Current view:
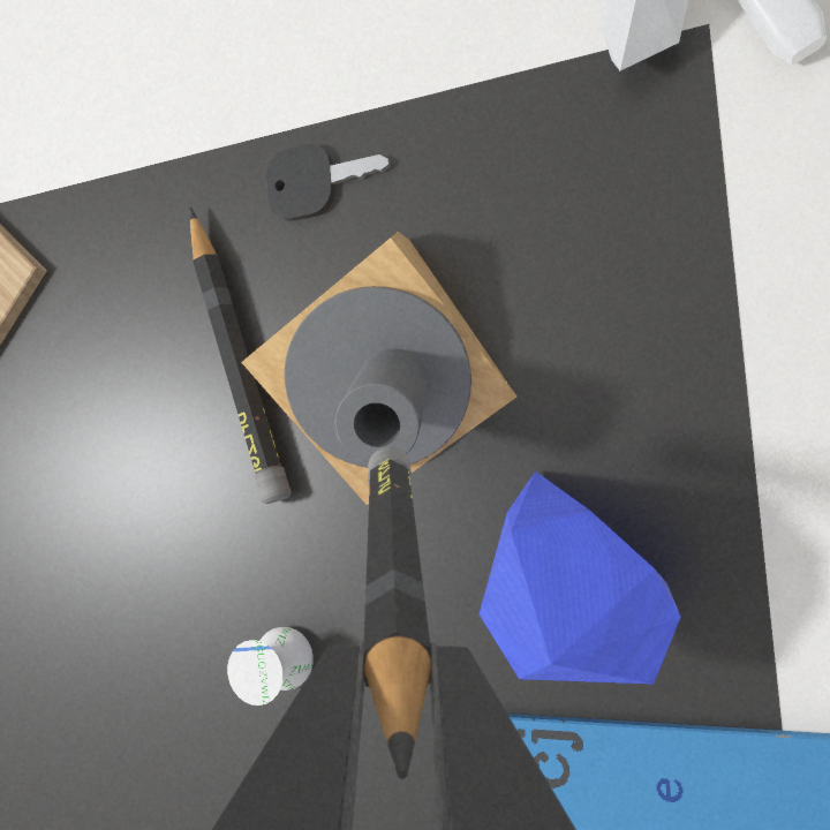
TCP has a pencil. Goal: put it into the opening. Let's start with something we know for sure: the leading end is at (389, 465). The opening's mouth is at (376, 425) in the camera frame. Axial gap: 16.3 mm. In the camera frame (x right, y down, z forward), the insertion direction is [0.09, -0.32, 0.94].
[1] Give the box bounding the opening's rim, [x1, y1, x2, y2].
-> [353, 402, 400, 447]
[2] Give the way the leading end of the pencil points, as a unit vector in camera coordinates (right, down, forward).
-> [-0.04, -0.23, 0.97]
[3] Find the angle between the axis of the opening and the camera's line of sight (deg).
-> 21 degrees
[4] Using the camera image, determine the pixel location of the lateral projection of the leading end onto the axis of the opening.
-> (367, 446)
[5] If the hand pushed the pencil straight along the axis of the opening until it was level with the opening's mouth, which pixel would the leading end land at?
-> (396, 442)
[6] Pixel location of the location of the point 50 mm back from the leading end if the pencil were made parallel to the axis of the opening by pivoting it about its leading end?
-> (356, 565)
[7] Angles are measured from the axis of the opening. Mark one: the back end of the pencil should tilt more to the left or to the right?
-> left
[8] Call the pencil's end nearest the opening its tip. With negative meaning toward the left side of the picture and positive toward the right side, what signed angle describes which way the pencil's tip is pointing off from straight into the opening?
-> -6°
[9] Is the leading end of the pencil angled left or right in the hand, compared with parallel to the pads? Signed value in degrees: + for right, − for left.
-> -2
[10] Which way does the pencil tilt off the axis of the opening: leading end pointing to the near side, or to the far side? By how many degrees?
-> far side, 7 degrees
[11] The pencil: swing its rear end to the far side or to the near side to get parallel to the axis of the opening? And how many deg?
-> far side, 7 degrees
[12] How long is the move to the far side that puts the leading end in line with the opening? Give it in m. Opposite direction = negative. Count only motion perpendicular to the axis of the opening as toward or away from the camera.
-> -0.0028
